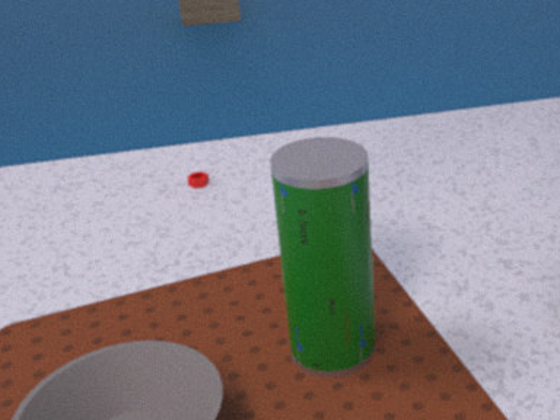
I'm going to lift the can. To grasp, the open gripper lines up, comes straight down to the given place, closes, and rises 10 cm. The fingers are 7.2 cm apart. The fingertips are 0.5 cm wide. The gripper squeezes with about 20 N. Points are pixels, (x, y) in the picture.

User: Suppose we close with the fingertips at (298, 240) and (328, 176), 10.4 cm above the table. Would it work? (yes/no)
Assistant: yes
